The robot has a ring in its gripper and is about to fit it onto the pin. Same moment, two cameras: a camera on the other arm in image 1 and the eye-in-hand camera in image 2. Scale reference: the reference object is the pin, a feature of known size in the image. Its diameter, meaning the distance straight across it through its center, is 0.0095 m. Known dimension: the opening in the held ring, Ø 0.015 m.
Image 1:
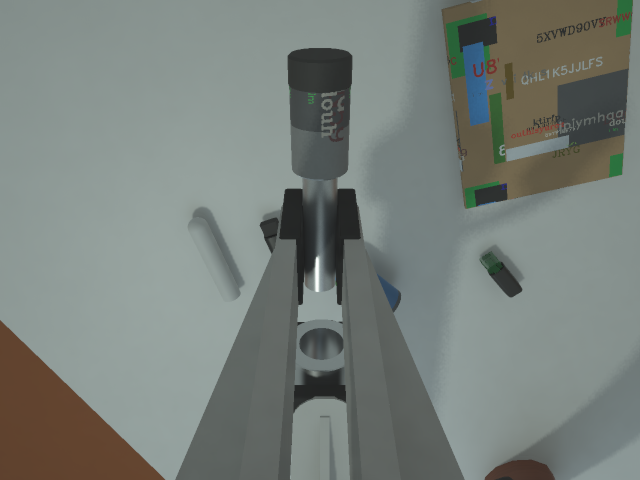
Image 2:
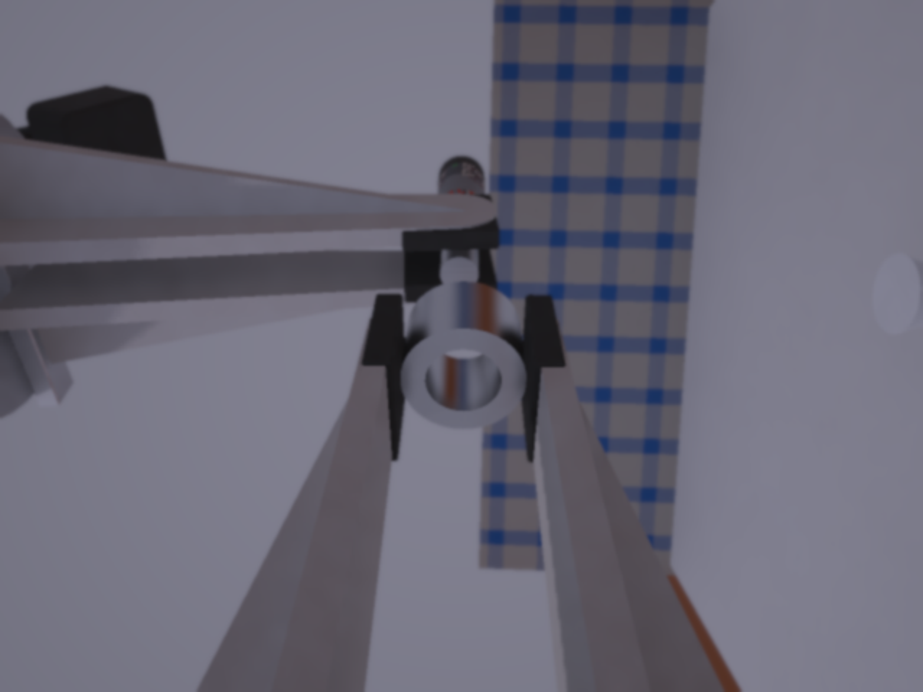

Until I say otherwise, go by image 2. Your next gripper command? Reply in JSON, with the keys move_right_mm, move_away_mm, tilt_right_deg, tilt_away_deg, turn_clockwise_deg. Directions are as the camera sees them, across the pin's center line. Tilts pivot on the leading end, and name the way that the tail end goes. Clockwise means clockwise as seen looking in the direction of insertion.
{"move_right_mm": -1.3, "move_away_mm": 0.6, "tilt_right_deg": 0, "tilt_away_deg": 0, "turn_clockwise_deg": 0}
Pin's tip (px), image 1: (320, 282)
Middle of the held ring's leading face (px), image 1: (321, 343)
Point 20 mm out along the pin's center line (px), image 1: (320, 331)
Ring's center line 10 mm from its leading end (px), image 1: (321, 364)
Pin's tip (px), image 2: (459, 274)
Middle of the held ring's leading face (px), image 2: (463, 330)
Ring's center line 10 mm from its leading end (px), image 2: (463, 356)
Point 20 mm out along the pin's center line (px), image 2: (458, 317)
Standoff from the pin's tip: 26.2 mm
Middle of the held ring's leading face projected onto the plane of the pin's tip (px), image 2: (464, 272)
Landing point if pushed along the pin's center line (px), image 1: (321, 279)
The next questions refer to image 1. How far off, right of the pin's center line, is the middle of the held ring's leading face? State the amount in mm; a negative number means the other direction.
0.6
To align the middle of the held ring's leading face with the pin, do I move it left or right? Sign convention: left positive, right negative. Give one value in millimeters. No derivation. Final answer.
0.6
